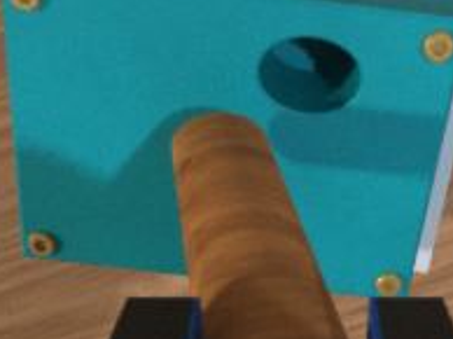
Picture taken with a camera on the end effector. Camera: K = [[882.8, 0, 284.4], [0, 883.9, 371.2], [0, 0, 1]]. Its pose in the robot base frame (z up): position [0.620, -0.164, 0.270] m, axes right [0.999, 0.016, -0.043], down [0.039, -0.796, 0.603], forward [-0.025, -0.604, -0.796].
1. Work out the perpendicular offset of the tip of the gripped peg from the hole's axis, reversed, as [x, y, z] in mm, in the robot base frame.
[18.1, 10.0, 0.0]
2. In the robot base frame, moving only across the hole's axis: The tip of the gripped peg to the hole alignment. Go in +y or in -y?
+y
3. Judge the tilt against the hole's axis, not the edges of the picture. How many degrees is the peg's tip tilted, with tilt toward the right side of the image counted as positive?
-10°
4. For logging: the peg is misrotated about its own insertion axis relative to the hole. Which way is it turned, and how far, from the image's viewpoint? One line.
counterclockwise 6 degrees
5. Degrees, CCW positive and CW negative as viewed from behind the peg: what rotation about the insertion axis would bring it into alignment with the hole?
-6°
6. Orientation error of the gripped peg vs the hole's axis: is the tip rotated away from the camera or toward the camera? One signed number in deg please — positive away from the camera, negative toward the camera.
+5
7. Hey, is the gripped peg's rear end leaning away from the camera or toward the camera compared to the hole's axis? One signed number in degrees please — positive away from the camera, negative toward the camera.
-5
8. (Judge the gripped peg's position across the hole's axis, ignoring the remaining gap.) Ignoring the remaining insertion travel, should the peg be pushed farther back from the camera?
No.
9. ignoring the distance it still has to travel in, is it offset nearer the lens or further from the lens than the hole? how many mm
further from the lens, 12.7 mm
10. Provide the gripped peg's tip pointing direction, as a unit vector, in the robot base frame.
[-0.19, -0.06, -0.98]
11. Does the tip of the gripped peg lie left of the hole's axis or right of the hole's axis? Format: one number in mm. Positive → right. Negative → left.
-16.3
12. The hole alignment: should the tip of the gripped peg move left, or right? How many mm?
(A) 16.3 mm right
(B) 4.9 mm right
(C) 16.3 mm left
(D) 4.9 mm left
A
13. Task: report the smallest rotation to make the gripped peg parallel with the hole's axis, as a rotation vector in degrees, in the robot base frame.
[4, -11, 0]
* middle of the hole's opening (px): [309, 77]
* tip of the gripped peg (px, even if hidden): [219, 144]
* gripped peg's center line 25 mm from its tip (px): [231, 190]
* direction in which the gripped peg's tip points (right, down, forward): [-0.15, -0.55, 0.82]
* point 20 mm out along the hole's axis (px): [307, 112]
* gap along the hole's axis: 12.9 mm
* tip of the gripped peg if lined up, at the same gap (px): [308, 99]
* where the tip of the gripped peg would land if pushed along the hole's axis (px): [225, 120]
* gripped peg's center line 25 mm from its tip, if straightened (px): [205, 198]
